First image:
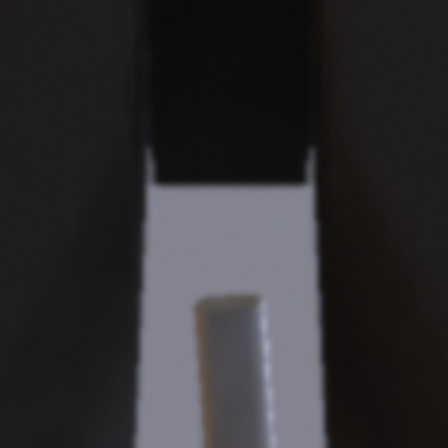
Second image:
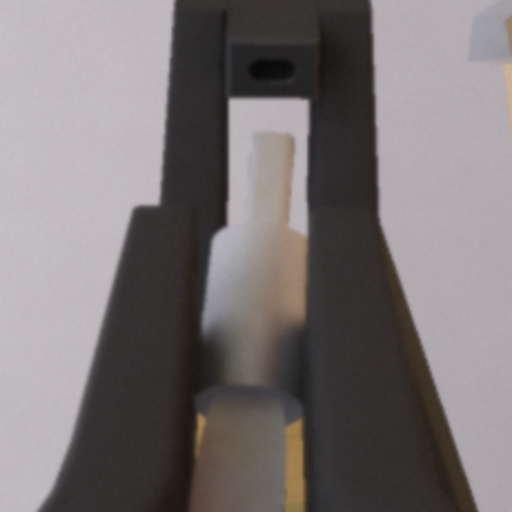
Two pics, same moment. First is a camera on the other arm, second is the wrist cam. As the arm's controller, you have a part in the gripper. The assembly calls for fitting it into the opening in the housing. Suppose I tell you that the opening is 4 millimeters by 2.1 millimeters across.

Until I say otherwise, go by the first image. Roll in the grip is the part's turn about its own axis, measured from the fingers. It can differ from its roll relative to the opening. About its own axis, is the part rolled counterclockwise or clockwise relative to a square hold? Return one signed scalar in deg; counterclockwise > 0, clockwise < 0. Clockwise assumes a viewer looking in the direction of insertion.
1
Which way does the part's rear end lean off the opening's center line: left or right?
Right
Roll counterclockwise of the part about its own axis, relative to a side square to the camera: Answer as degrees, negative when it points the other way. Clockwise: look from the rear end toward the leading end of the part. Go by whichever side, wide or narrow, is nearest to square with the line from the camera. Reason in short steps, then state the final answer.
Across its leading end, its midline runs from (194, 303) to (263, 299)
Square to the camera, that would run from (194, 304) to (262, 299)
So it's rolled about 2° counterclockwise
Answer: 2
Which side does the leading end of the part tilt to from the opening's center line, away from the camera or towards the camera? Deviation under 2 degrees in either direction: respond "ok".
Away
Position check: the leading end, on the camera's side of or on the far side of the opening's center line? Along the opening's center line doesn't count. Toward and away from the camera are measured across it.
Camera's side
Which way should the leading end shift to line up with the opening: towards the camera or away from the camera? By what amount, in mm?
Away, 2.0 mm
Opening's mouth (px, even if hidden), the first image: (230, 155)
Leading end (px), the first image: (228, 301)
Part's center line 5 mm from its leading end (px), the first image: (235, 394)
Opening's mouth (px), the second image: (272, 71)
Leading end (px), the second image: (273, 138)
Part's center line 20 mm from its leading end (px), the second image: (254, 340)
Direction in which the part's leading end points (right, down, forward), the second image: [0.09, -0.71, 0.70]
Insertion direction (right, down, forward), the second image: [0.02, -0.50, 0.87]
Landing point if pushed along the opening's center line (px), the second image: (273, 91)
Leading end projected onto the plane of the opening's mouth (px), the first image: (228, 179)
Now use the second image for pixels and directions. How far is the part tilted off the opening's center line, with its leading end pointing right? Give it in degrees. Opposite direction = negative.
4
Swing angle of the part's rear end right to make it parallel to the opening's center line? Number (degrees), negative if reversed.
4
